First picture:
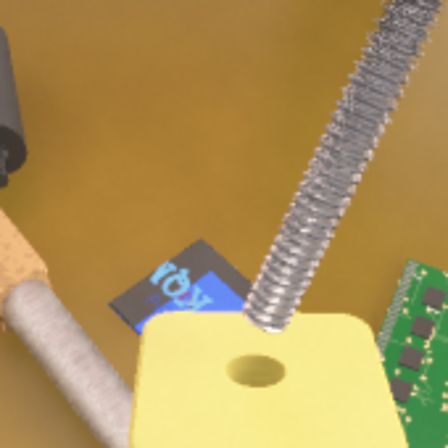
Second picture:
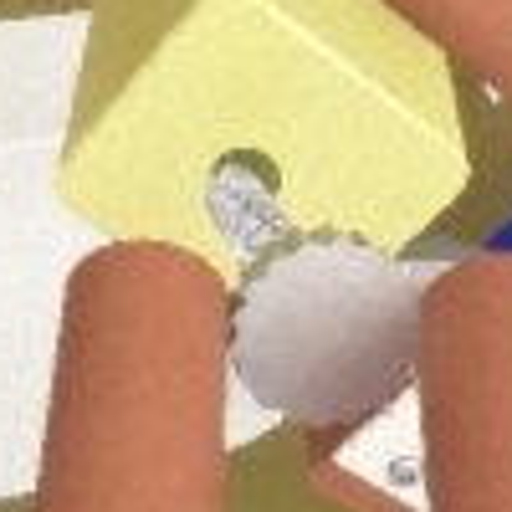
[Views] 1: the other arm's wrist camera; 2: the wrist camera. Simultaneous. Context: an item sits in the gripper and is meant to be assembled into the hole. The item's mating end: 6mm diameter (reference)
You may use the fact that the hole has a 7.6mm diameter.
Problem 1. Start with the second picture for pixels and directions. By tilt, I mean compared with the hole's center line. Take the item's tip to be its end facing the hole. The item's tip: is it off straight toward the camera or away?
Away, by 18°.
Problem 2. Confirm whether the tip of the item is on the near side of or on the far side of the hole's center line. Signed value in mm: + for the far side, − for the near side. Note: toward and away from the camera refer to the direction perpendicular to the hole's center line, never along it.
-2
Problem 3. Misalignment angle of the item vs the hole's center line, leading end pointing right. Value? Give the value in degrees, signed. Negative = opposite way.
-11
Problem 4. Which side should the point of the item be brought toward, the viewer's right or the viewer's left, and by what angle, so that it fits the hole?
The viewer's right, 11°
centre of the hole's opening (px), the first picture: (255, 370)
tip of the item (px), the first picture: (263, 321)
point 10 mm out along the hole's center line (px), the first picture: (260, 294)
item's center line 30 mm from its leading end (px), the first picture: (394, 46)
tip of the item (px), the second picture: (232, 195)
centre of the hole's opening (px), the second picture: (244, 179)
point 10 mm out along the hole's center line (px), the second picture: (243, 235)
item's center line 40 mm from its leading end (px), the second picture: (328, 334)
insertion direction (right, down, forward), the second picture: [0.01, -0.63, 0.77]
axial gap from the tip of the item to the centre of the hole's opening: 6 mm
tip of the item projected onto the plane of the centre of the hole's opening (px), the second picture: (233, 165)
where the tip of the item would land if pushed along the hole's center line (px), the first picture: (260, 362)
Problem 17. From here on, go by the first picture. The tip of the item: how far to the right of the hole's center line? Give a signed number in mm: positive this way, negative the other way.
0
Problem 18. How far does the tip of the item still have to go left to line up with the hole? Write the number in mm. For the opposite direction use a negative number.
0
